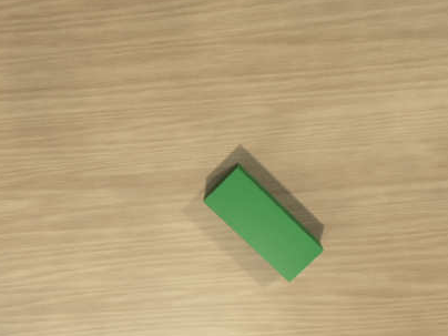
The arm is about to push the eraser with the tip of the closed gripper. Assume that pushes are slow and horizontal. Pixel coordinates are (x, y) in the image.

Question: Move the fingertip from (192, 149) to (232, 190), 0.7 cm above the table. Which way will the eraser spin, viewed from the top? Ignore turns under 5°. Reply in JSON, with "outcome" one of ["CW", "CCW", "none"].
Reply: {"outcome": "none"}
